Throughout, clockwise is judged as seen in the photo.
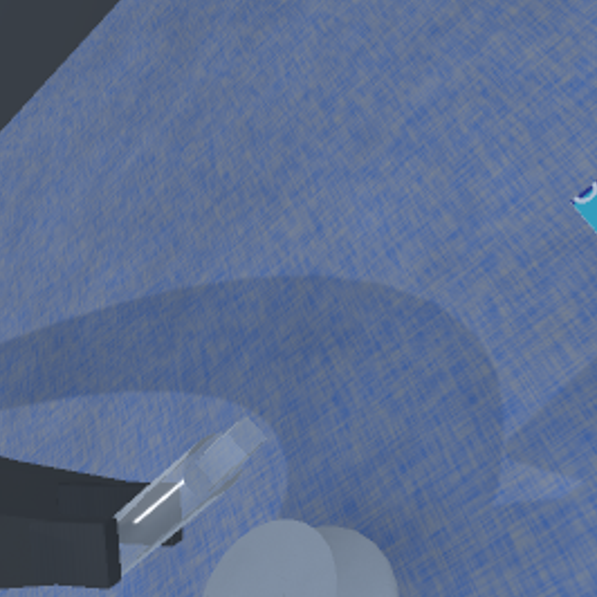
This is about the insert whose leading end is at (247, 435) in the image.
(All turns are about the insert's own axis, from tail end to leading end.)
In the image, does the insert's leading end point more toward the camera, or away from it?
Toward
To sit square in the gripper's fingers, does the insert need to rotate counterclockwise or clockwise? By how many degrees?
Clockwise, 8 degrees
